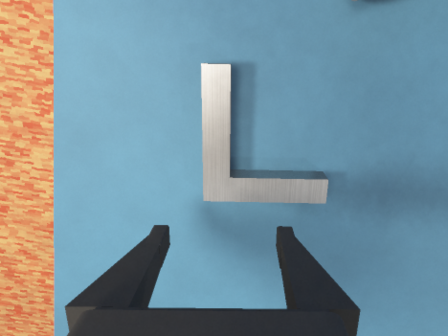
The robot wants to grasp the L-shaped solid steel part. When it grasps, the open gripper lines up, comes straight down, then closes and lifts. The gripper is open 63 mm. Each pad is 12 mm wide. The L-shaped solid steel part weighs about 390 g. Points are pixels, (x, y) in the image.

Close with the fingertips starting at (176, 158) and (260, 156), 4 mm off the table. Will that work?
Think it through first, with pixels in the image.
Way in: clear.
The fingers overlap it by 11 mm from their tips.
Width at the pads: 19 mm
Once gripped, the pads press on it head-on.
Weight: about 390 g
Center of mass: (242, 156), 19 mm horizontally from the middle of where it's gripped
The pads can hold that.
Answer: Yes
